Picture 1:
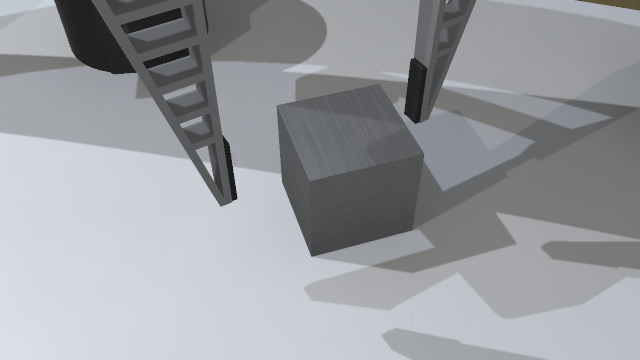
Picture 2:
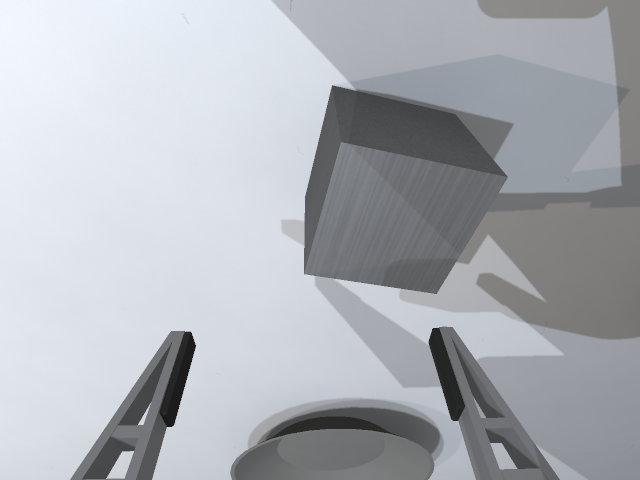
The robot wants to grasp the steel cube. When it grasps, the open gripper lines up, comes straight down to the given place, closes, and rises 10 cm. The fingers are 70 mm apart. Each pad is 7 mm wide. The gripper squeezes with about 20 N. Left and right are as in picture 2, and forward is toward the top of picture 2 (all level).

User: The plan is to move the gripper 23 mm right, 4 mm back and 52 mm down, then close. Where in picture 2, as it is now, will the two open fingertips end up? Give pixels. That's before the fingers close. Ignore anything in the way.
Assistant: [282, 236] and [451, 234]

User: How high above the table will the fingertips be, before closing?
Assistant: 12 mm

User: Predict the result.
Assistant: It slips out as the fingers close.
